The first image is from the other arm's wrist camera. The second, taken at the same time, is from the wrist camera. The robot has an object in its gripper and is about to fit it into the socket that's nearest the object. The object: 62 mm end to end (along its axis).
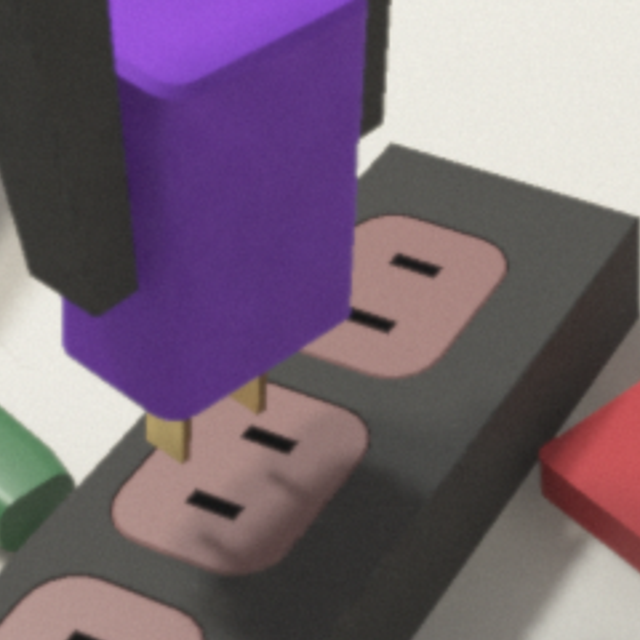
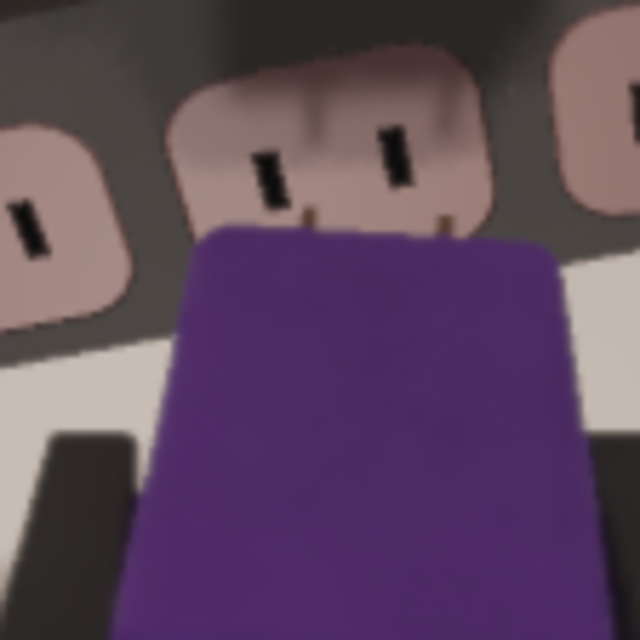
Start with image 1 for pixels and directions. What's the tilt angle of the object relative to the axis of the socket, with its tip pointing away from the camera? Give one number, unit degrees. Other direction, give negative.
-1
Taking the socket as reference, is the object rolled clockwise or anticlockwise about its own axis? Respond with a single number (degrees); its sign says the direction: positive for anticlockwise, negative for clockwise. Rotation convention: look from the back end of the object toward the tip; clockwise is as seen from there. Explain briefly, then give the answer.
Across its tip, its midline runs from [164, 454] to [248, 400]
Matched to the socket, that would run from [174, 460] to [238, 395]
So it's rolled about 13° clockwise
So: -13
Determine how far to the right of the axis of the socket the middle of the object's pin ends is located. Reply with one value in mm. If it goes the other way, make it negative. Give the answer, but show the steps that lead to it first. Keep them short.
Tip at [207, 427], socket at [242, 471]
Gap along the axis ≈ 9.7 mm
Pushed straight in, it lands at [215, 482]
Its miss has a component of 28.5 px to the left
Scale that way ≈ 7.98 px/mm
Offset = 28.5 / 7.98 = 3.6 mm
So: -3.6
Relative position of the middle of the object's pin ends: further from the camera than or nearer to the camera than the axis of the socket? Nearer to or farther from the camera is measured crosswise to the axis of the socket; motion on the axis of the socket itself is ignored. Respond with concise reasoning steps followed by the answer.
Image 1: tip at [207, 427], socket at [242, 471]
Image 2: tip at [375, 236], socket at [333, 169]
Let g be the gap along the axis, d the offset away from image 1's camera, and s the offset to the right in image 1
s ≈ -3.6 mm
In image 1 it looks 6.1 mm out along the axis: 0.71 g + 0.7 d + 0.01 s = 6.1
In image 2 it looks 3.3 mm across the axis (right is positive): -0.72 d - 0.7 s = 3.3
Solving: g = 9.7 mm, d = -1.1 mm
So: Nearer
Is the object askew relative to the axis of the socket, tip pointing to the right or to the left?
Left
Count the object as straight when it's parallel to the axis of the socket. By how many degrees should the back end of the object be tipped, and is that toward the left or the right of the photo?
7°, toward the left.
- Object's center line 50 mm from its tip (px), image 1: [212, 96]
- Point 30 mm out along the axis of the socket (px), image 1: [218, 293]
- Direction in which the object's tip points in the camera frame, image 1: [-0.10, 0.85, 0.51]
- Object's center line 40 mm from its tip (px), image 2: [365, 526]
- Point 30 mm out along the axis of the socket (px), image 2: [355, 364]
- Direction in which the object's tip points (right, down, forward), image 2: [0.10, -0.60, 0.79]
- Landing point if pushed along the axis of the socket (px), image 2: [367, 180]
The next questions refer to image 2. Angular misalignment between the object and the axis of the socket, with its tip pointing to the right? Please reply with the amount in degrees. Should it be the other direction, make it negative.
5
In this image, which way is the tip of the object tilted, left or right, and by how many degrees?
Right, 5 degrees
